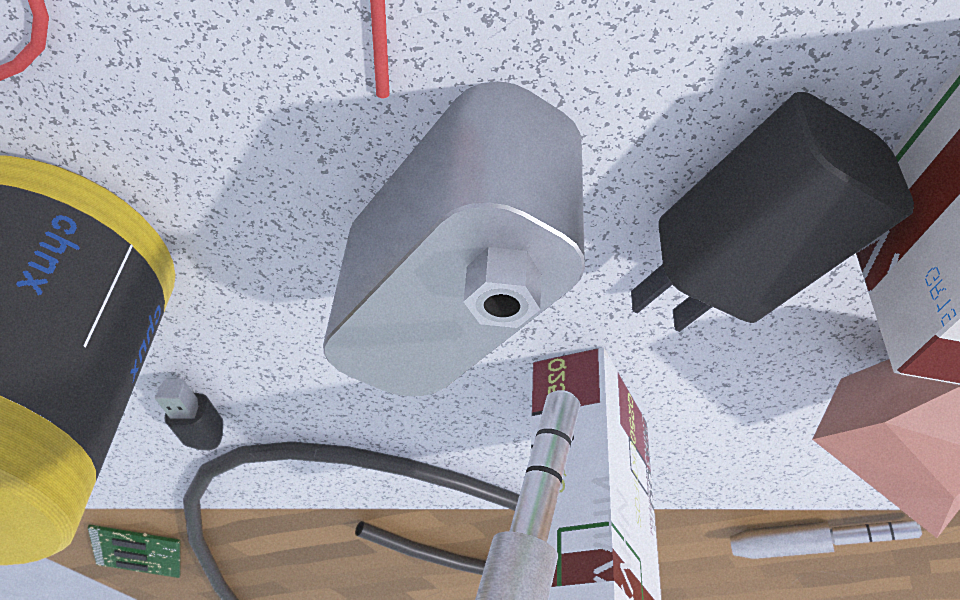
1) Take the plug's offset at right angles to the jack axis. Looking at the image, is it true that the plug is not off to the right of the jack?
No

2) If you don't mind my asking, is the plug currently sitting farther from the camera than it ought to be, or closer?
farther

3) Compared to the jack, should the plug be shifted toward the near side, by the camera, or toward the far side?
Toward the near side, 14.2 mm.

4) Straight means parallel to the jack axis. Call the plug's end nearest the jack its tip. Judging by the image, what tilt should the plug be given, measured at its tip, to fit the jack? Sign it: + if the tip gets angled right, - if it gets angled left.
-12°

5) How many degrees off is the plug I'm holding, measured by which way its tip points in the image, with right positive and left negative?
12°

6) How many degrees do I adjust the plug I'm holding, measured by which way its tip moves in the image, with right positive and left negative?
-12°
